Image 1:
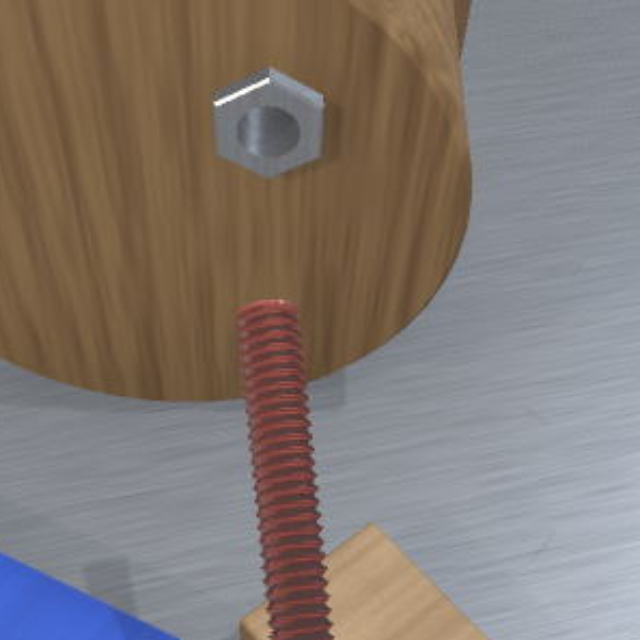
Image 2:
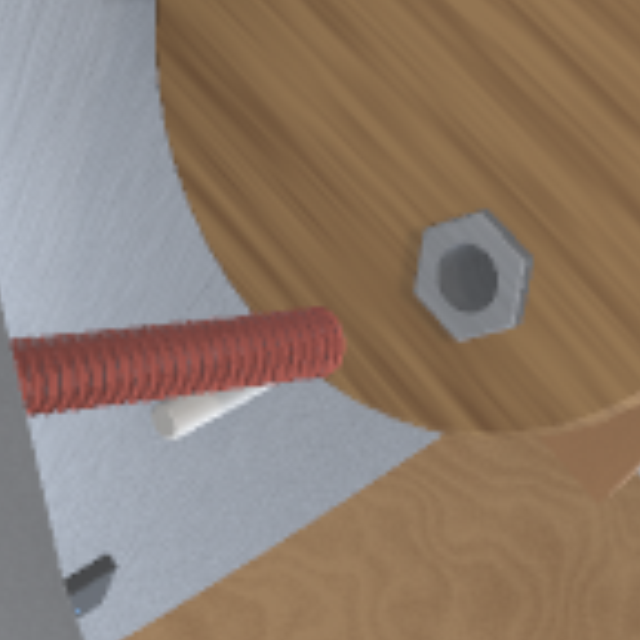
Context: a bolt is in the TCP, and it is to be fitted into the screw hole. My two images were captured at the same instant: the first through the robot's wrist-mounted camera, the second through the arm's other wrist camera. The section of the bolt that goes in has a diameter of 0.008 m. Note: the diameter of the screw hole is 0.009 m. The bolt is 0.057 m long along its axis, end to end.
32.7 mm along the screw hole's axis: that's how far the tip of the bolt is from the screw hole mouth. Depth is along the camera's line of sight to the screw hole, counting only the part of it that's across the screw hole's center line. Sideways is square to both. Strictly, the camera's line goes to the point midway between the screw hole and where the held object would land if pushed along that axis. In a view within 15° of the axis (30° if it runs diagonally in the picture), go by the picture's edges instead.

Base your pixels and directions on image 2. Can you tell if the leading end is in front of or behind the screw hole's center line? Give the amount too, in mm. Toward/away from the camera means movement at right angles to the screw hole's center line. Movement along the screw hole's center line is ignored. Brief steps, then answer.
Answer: Image 2: leading end at (323, 341), screw hole at (467, 278)
Image 1: leading end at (267, 311), screw hole at (268, 132)
Let g be the gap along the axis, d the offset away from image 2's camera, and s the offset downward in image 2
s ≈ 0.3 mm
In image 2 it looks 17.3 mm out along the axis: 0.52 g + 0.85 d = 17.3
In image 1 it looks 0.3 mm across the axis (right is positive): 0.92 d + 0.39 s = 0.3
Solving: g = 32.9 mm, d = 0.2 mm
=> 0.2 mm behind
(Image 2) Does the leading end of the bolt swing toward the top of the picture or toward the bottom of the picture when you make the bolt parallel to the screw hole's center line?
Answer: Up
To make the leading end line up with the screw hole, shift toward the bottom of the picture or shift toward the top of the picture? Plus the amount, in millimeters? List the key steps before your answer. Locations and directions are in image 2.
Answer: Leading end at (323, 341), screw hole at (467, 278)
Gap along the axis ≈ 32.7 mm
Pushed straight in, it lands at (466, 280)
Its miss has a component of 2.2 px toward the bottom of the picture
Scale that way ≈ 7.87 px/mm
Offset = 2.2 / 7.87 = 0.3 mm
=> 0.3 mm up
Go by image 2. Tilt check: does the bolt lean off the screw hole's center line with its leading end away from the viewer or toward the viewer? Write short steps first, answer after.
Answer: Leading end at (323, 341)
30 mm back along its center line: (90, 369)
If it were straight, that would be at (145, 412)
The difference has a component of 45.5 px away from the viewer
At about 7.25 px/mm, that's 45.5 / 7.25 = 6.3 mm
Its back end leans asin(6.3 / 30) = 12° that way, so its leading end points toward the viewer
=> Toward
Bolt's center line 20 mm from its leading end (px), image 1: (283, 463)
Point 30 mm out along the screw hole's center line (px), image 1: (265, 296)
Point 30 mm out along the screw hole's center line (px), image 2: (337, 332)
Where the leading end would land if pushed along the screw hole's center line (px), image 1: (270, 131)
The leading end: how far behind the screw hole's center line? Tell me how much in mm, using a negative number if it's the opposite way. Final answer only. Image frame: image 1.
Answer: -0.2
